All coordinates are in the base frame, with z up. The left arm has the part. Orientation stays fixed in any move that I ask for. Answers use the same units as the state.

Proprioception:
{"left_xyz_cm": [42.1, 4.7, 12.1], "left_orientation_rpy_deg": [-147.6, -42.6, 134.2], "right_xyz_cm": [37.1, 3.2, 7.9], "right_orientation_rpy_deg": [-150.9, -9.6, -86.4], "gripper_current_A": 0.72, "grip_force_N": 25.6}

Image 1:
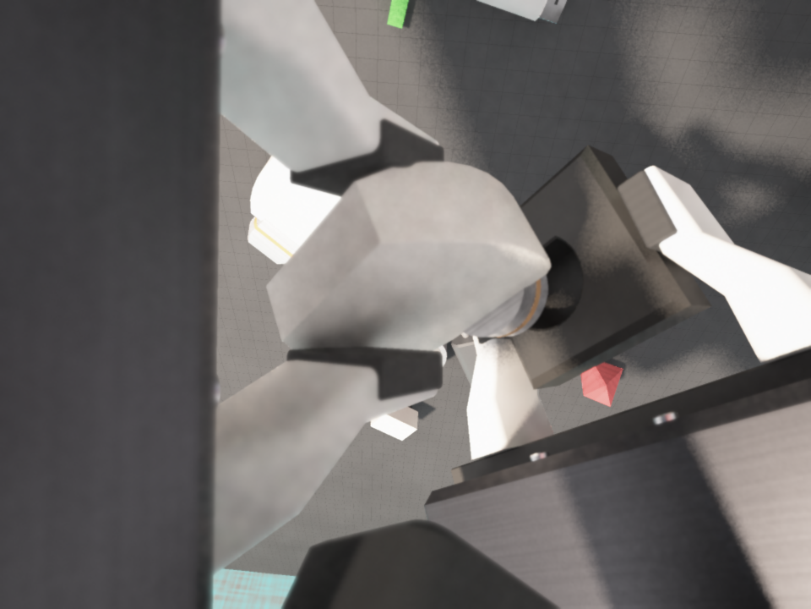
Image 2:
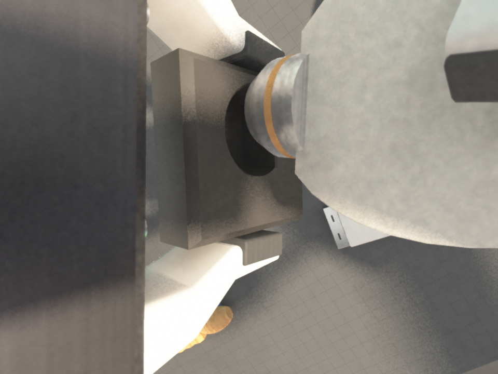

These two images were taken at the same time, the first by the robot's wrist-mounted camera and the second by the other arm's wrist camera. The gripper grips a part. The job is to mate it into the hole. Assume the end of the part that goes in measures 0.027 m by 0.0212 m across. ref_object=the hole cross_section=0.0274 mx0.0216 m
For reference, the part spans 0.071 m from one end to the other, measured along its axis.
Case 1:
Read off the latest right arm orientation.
[-150.9, -9.6, -86.4]
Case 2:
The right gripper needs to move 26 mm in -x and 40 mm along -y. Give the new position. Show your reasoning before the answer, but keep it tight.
Now at [37.1, 3.2, 7.9]
Move by [-2.6, -4.0, 0.0]
x: 37.1 - 2.6 = 34.5
y: 3.2 - 4.0 = -0.8
z: 7.9 + 0.0 = 7.9
=> [34.5, -0.8, 7.9]
